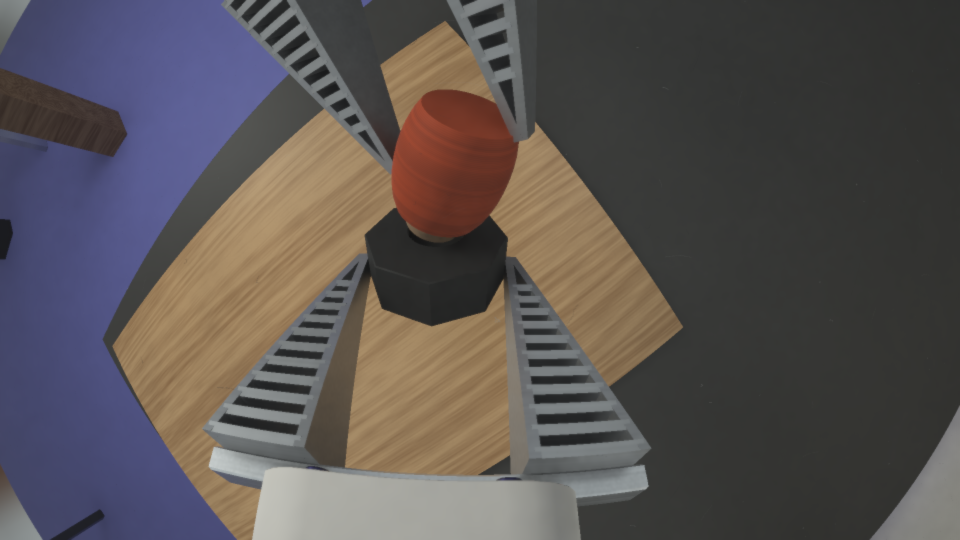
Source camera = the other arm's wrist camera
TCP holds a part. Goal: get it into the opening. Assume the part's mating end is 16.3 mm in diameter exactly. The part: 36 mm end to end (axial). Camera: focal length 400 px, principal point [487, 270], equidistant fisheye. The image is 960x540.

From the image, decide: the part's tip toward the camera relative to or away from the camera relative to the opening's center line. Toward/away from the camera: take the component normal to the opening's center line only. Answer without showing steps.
Toward

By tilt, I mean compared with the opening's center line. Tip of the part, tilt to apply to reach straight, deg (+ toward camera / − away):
9.1°

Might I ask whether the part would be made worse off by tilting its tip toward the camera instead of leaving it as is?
No

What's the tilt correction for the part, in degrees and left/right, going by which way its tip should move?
14.9° right

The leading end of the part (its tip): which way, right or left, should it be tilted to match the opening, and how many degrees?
Right, 14.9°

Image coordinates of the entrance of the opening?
[436, 229]

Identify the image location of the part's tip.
[432, 223]

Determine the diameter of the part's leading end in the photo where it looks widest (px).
54 px

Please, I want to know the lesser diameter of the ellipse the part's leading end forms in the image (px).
35 px

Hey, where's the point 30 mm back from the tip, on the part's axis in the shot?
[463, 133]

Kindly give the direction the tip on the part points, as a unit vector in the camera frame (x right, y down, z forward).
[-0.33, 0.65, 0.69]

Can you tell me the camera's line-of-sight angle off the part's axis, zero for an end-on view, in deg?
49.7 degrees

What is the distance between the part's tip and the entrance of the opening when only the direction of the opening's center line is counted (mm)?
4.5 mm

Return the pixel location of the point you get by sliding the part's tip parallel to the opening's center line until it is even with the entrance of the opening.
[433, 236]

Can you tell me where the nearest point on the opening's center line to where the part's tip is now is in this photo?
[436, 216]

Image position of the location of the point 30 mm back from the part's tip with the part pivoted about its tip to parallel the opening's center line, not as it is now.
[430, 122]
